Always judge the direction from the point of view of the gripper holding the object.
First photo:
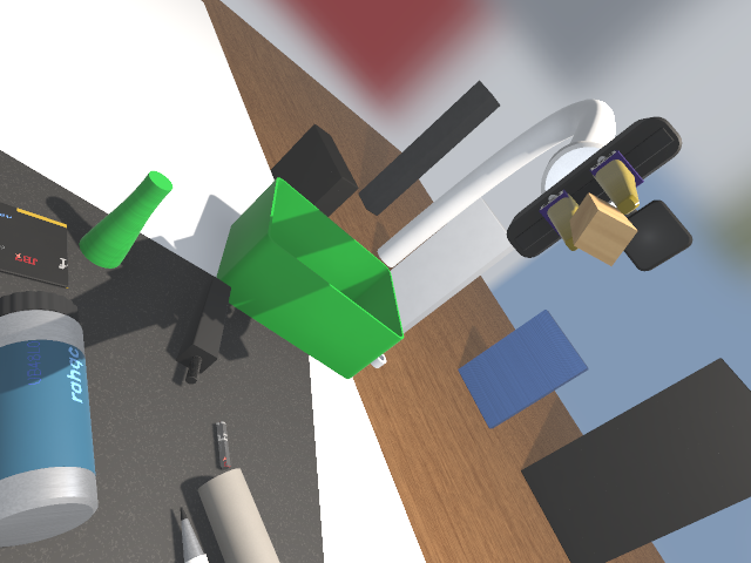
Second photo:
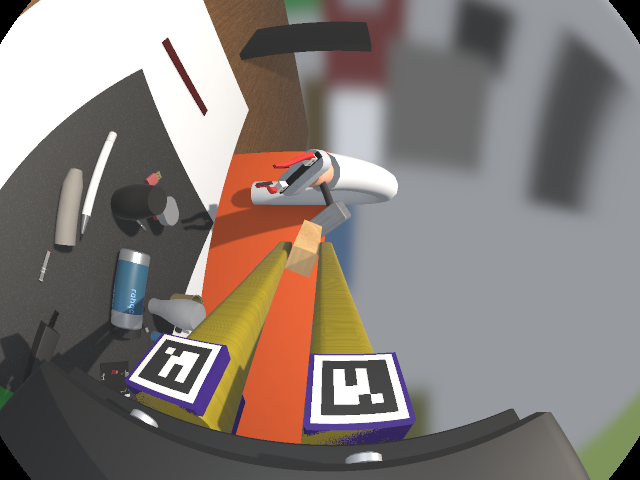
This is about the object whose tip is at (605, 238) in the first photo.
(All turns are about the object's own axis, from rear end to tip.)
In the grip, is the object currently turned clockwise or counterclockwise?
Clockwise

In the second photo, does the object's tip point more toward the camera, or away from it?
Away
